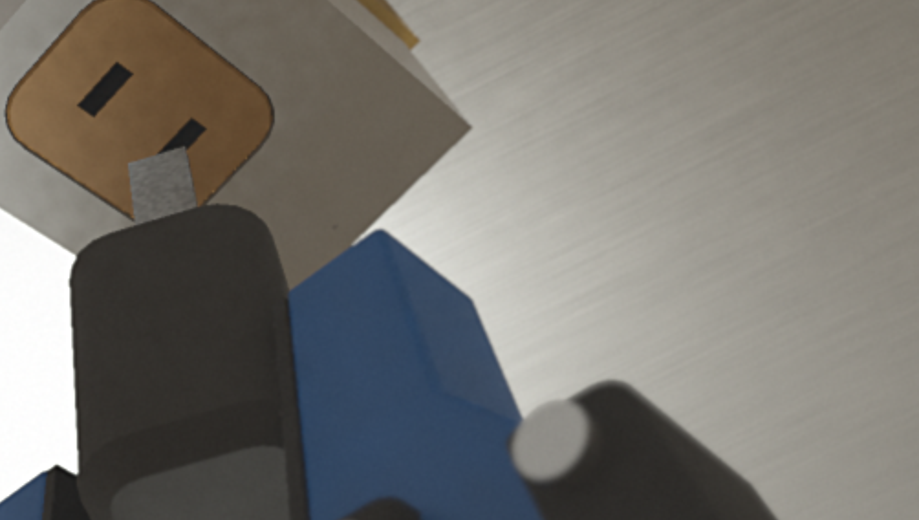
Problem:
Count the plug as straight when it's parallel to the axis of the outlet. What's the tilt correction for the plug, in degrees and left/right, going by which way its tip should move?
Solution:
6° left
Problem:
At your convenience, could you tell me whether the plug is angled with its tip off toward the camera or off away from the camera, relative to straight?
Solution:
Toward
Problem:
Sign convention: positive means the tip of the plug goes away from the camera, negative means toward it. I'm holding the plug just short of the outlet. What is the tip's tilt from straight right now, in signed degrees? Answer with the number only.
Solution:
-3
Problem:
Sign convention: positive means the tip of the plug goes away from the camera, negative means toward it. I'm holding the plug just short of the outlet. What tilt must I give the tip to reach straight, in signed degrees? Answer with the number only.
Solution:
3
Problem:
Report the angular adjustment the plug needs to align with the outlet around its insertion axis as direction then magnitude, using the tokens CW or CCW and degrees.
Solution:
CCW 31
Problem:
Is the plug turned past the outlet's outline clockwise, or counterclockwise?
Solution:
clockwise
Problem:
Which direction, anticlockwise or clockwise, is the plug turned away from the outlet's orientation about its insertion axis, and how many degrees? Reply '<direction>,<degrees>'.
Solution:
clockwise,31
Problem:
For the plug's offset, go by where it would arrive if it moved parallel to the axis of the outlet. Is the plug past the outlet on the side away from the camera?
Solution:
No
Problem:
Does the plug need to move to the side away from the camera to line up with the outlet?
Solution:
Yes
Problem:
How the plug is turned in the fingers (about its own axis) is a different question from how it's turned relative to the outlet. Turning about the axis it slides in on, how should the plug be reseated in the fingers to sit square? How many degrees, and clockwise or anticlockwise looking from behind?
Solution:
31 degrees anticlockwise
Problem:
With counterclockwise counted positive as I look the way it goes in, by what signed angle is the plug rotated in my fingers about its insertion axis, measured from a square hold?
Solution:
-31°
